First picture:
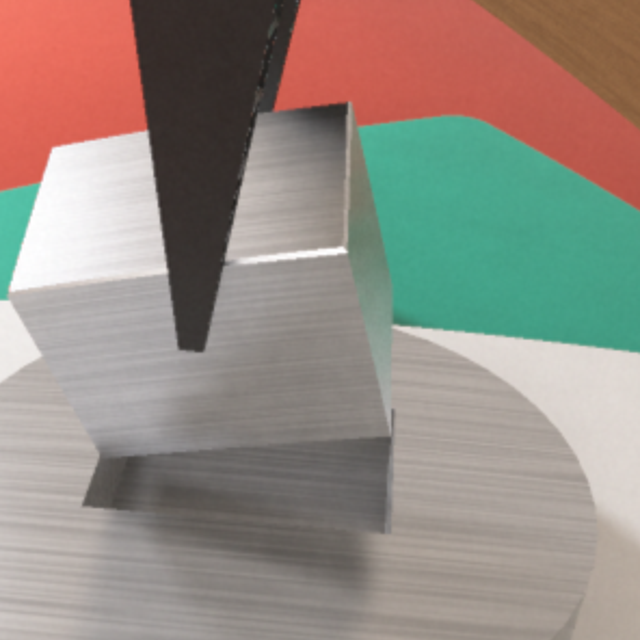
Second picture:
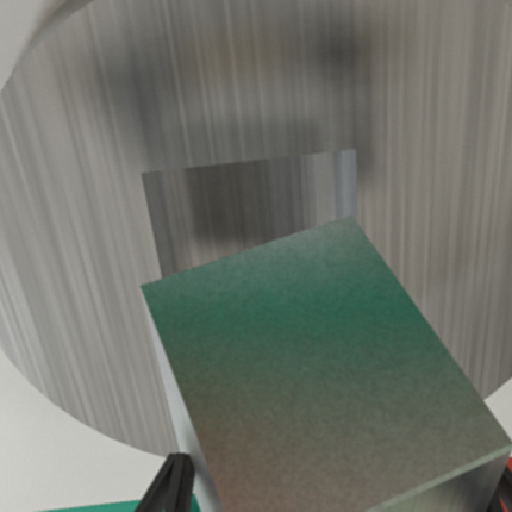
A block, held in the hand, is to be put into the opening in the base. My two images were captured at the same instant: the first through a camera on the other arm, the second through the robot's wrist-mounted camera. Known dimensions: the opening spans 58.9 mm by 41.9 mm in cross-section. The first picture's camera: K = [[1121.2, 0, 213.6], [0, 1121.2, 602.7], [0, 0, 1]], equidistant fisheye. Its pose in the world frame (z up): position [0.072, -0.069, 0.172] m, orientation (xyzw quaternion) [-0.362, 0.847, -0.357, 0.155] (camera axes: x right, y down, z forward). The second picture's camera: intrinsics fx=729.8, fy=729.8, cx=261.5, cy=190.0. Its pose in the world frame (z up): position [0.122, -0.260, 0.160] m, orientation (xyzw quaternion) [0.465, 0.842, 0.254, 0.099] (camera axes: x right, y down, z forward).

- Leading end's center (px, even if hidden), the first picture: (250, 369)
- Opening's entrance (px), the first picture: (247, 453)
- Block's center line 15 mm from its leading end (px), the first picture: (231, 318)
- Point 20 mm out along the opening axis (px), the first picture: (249, 370)
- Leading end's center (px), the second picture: (255, 341)
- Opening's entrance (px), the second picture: (261, 280)
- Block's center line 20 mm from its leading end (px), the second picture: (298, 429)
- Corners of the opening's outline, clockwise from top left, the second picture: (140, 172), (356, 149), (360, 367), (183, 387)
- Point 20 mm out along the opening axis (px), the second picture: (268, 345)
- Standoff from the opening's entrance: 1.9 cm
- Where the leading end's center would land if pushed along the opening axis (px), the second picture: (250, 281)
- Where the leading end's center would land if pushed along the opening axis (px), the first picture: (249, 446)
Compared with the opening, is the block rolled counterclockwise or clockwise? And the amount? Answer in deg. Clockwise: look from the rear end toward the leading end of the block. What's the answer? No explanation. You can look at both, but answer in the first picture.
0 deg
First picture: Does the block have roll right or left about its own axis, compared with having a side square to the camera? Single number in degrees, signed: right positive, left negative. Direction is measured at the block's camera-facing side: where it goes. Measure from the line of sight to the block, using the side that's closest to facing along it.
-20
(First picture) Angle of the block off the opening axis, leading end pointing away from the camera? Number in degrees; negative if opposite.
17
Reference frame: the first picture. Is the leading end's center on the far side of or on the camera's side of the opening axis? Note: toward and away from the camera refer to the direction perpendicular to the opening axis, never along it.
Far side
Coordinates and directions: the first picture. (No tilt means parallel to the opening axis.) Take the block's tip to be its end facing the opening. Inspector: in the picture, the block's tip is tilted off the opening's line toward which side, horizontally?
Right
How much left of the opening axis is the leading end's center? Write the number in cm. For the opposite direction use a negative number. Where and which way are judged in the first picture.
0.0
